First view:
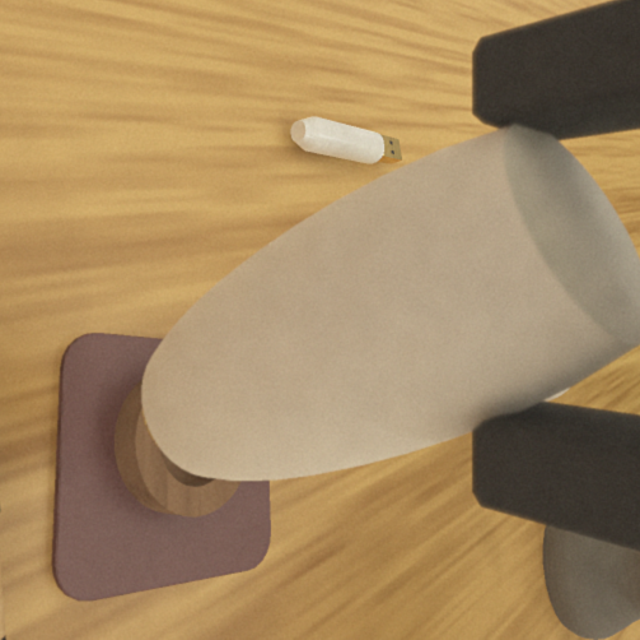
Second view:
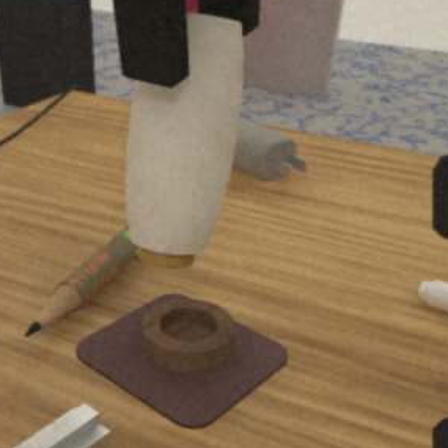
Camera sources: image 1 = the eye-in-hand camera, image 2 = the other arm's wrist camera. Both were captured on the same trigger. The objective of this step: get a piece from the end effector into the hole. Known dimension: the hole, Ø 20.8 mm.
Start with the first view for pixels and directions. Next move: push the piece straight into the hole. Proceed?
Not yet. Swing the piece's rear end 13° toward the bottom of the picture and 3° away from the viewer, pivoting on its tip. Shift the piece 5.6 mm toward the bottom of the picture and 16.5 mm away from the viewer. Then push it straight in.
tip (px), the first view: (185, 411)
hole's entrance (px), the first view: (196, 439)
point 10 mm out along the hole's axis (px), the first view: (225, 439)
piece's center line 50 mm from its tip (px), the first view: (379, 321)
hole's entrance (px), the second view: (188, 324)
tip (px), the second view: (166, 259)
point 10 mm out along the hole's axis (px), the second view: (189, 300)
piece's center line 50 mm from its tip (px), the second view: (185, 114)
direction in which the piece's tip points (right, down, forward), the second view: [-0.14, 0.91, 0.40]
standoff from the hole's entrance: 17.3 mm
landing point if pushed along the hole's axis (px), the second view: (165, 300)
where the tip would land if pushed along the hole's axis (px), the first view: (136, 414)
